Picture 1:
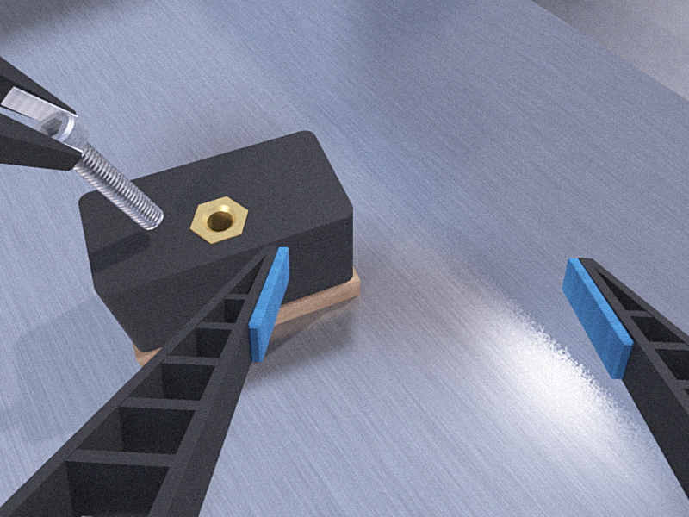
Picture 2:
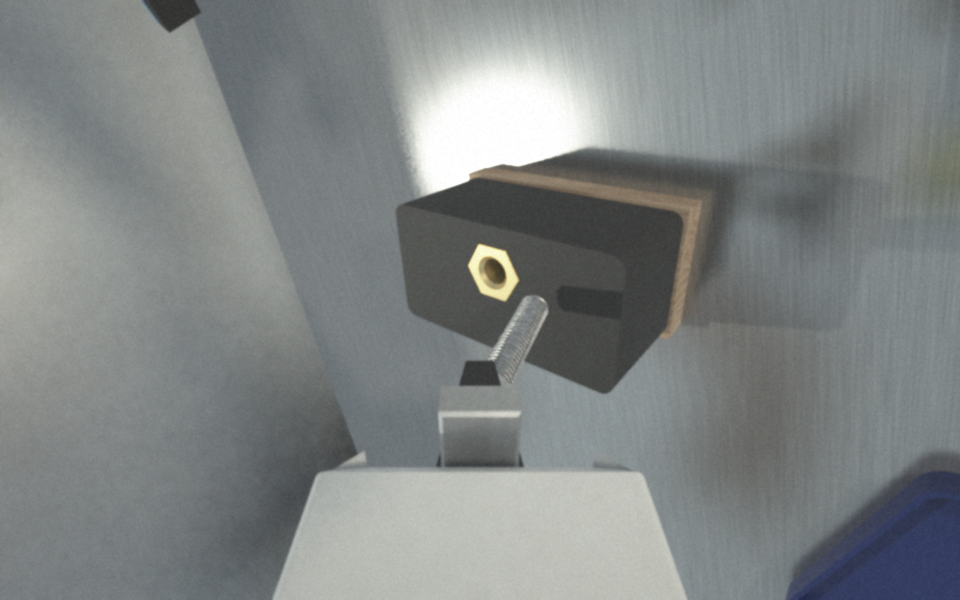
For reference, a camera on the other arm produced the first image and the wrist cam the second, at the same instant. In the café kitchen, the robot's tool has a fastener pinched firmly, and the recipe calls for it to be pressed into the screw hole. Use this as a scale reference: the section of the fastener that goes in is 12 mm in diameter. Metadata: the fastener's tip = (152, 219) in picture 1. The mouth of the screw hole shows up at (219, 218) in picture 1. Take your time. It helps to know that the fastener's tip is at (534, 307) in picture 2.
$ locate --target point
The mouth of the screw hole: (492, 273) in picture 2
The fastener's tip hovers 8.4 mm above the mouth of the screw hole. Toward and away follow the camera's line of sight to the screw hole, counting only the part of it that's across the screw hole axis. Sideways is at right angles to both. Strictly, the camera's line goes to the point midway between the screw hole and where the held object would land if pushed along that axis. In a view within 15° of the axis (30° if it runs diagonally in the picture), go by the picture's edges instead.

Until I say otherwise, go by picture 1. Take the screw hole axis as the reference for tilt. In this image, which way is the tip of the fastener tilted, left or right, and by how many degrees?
Right, 18 degrees
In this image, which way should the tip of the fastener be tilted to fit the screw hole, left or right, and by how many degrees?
Left, 18 degrees
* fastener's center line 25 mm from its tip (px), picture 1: (118, 188)
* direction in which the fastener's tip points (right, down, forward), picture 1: [0.30, 0.45, 0.84]
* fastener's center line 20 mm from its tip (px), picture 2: (520, 333)
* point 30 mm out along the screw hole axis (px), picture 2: (447, 299)
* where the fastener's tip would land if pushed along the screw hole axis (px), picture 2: (545, 299)
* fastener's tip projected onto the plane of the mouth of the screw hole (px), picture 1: (157, 230)
